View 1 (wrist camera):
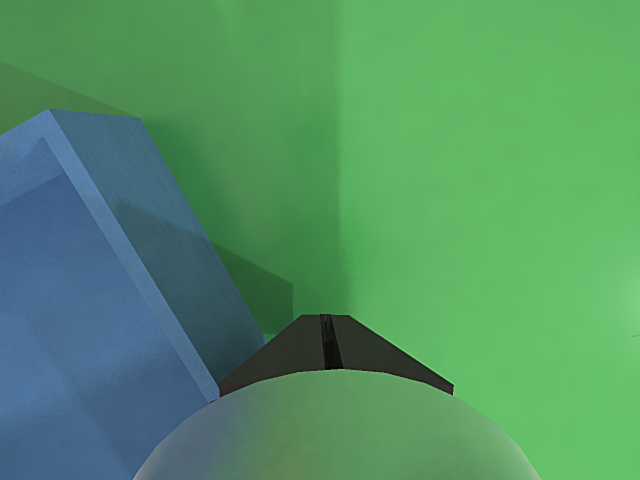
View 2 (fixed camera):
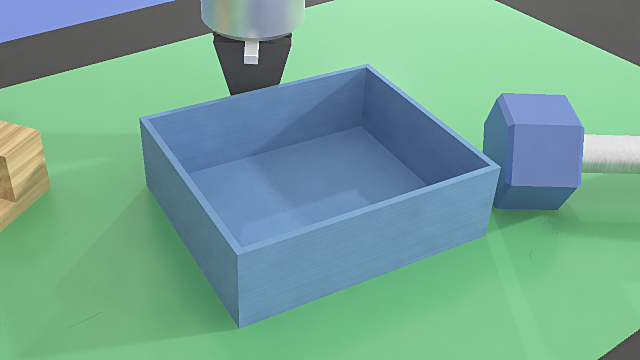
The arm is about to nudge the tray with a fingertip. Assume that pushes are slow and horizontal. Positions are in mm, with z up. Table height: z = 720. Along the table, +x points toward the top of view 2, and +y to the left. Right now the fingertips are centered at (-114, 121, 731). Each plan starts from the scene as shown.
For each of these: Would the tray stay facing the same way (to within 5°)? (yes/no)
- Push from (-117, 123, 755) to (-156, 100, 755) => yes
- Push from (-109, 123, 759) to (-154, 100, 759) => yes
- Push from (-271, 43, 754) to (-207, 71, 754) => yes
